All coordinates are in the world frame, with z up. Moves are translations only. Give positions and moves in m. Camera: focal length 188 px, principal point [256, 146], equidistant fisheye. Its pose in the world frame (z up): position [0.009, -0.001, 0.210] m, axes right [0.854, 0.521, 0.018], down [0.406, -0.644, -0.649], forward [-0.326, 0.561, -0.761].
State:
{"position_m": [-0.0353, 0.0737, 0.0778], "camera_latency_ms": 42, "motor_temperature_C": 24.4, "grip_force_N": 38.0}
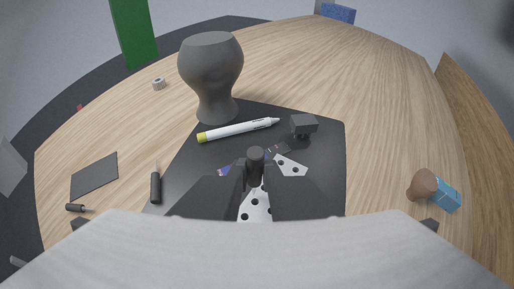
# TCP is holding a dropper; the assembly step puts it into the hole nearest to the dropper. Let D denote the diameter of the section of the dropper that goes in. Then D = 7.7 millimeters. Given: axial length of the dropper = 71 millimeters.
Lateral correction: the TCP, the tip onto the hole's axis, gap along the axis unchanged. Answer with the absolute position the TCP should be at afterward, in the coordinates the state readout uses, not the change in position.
[-0.0310, 0.0694, 0.0778]
